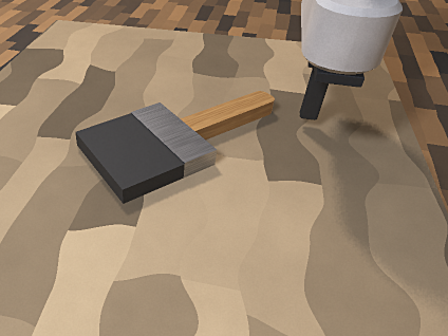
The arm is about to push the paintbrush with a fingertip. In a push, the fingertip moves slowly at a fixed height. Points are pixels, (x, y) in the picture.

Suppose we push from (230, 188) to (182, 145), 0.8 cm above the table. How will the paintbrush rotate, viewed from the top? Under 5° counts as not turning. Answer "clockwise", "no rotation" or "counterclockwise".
no rotation
